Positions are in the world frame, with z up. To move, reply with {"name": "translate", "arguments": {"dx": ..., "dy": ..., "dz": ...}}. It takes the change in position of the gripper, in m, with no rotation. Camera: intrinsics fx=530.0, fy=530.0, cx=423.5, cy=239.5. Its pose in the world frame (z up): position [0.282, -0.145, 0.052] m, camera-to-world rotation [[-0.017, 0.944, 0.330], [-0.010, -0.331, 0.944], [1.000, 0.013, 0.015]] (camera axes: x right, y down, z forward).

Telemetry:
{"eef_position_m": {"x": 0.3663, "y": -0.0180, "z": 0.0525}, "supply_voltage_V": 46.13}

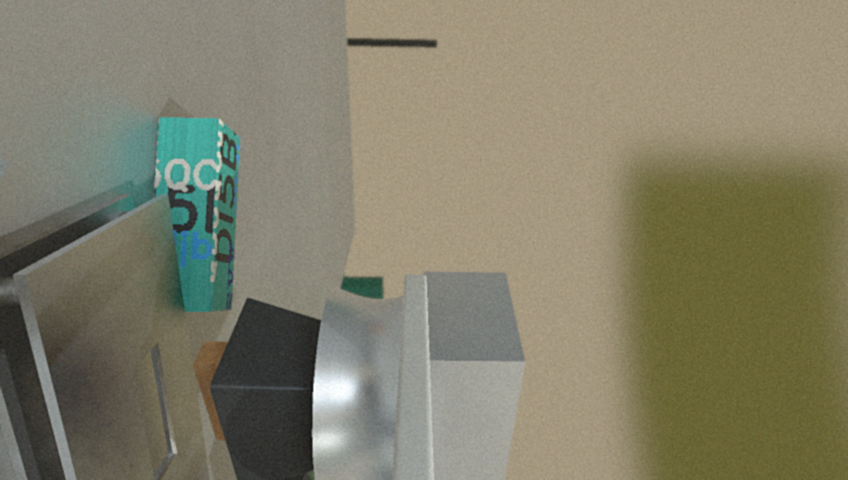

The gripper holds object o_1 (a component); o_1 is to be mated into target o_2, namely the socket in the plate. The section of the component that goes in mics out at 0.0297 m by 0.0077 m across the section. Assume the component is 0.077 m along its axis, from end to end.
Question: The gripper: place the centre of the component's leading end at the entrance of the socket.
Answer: {"name": "translate", "arguments": {"dx": 0.0002, "dy": -0.0090, "dz": -0.0096}}

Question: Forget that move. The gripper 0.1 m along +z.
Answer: {"name": "translate", "arguments": {"dx": 0.0000, "dy": 0.0000, "dz": 0.1000}}

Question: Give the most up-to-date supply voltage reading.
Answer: 46.13 V
